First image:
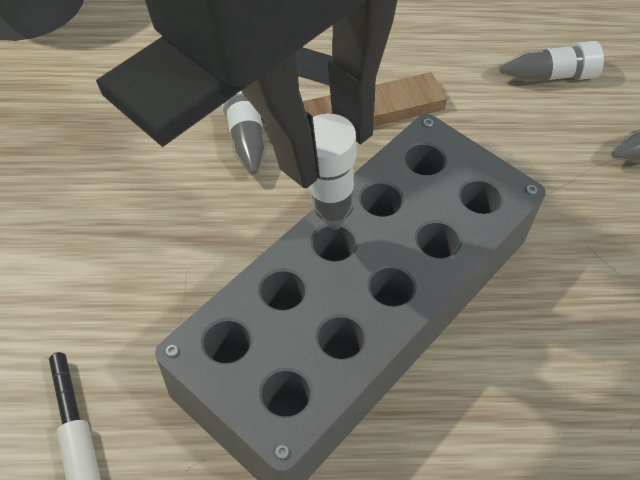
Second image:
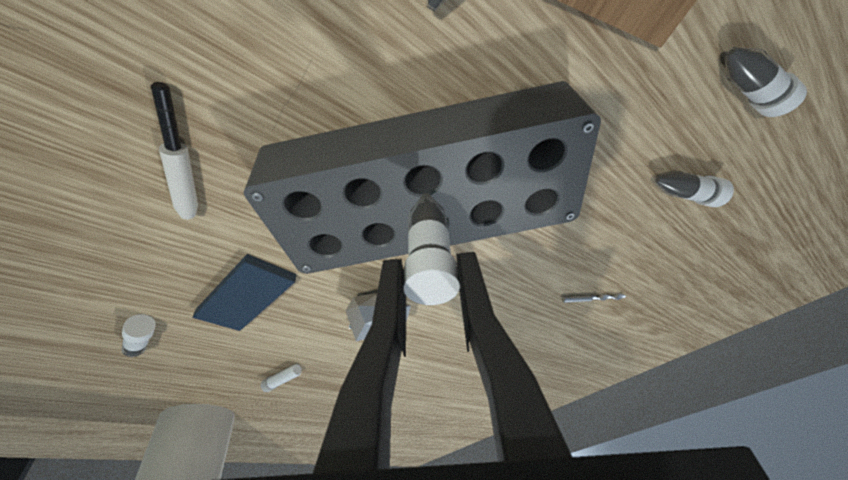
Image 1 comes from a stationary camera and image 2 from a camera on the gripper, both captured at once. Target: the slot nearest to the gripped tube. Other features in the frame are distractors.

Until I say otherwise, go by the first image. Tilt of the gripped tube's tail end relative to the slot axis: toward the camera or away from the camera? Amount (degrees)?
1° toward

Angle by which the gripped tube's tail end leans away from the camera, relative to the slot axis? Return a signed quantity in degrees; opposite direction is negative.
-1

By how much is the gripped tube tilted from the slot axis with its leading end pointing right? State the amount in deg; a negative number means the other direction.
6
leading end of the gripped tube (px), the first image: (335, 225)
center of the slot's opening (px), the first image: (334, 241)
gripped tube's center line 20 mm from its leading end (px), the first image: (332, 192)
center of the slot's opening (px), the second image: (423, 181)
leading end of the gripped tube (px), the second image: (426, 196)
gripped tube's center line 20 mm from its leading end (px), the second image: (428, 227)
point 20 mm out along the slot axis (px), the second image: (428, 211)
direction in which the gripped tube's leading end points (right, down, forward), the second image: [-0.03, -0.69, 0.72]
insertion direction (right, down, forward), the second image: [-0.11, -0.73, 0.68]
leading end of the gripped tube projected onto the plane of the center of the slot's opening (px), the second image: (423, 181)
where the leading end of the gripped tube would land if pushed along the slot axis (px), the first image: (334, 241)
